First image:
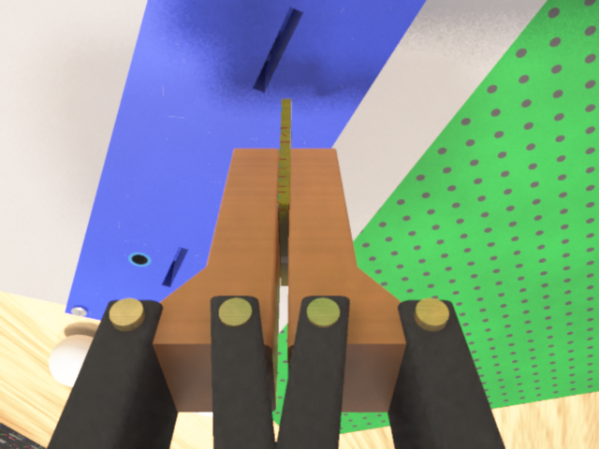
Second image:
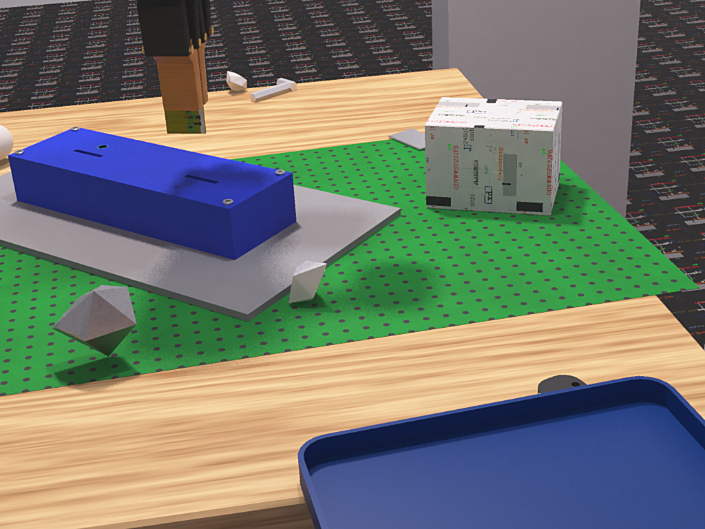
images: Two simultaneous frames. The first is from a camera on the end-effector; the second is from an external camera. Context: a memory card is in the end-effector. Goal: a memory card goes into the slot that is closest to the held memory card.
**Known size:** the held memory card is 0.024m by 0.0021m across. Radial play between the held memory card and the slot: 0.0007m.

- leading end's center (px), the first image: (287, 142)
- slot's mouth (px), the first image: (276, 52)
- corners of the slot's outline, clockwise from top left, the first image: (290, 7), (303, 13), (264, 93), (252, 88)
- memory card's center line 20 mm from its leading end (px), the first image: (285, 204)
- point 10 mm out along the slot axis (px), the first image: (276, 74)
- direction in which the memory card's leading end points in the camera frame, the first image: [0.00, -0.73, 0.68]
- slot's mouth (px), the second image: (201, 179)
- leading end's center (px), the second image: (186, 133)
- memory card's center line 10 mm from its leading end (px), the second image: (184, 117)
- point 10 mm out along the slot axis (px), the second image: (199, 163)
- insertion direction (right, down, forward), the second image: [0.05, 0.89, 0.45]
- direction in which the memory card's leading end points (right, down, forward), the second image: [0.04, 0.90, 0.44]
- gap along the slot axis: 30.7 mm
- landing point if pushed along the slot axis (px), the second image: (192, 180)
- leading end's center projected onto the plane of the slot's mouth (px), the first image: (287, 69)
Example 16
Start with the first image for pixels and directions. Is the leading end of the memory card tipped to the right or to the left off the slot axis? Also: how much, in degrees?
right, 1°
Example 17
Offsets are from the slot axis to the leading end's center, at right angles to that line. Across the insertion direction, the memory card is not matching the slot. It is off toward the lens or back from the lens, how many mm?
Back from the lens, 4.8 mm.
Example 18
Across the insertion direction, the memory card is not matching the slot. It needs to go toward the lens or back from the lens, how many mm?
Toward the lens, 4.8 mm.
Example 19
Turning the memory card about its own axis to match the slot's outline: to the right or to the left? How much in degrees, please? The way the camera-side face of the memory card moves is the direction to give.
right, 25°
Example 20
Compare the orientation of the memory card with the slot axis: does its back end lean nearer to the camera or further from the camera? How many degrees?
0°
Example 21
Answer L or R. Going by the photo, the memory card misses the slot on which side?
R
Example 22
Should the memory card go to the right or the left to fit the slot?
It should go to the left.
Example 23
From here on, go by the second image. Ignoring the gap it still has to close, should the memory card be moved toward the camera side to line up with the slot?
No
